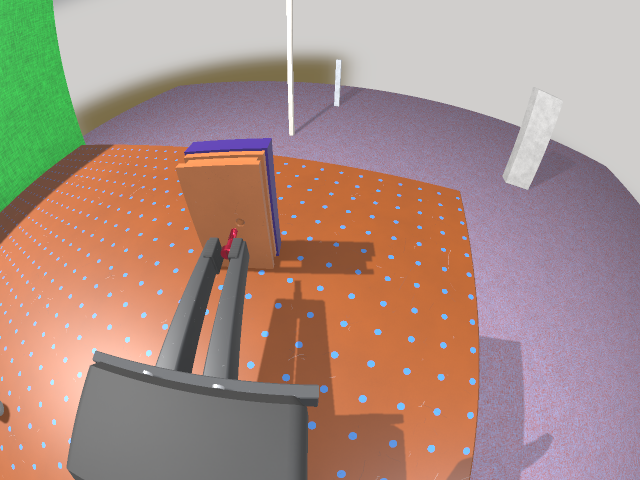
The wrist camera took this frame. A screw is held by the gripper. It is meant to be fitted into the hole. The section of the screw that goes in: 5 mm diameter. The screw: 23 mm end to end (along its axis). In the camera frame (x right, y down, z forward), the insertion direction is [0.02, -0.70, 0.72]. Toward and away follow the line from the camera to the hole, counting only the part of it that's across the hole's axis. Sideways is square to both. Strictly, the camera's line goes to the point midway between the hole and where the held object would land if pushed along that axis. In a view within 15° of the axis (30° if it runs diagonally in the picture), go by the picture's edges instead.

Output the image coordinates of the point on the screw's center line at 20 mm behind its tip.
(228, 251)

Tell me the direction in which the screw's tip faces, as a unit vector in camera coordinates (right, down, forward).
[-0.04, -0.68, 0.73]

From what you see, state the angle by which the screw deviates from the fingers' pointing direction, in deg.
4°

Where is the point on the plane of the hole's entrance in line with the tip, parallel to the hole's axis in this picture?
(236, 223)

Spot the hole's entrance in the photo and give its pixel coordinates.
(240, 222)

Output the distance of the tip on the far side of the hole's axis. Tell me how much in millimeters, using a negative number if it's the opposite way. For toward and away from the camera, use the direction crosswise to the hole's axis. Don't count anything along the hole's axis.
2

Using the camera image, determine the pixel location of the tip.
(234, 230)

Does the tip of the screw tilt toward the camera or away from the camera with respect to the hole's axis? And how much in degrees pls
Away, 3°

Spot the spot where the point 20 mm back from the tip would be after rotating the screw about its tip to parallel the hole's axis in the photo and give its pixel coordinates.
(226, 252)

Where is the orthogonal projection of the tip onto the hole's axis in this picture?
(237, 229)
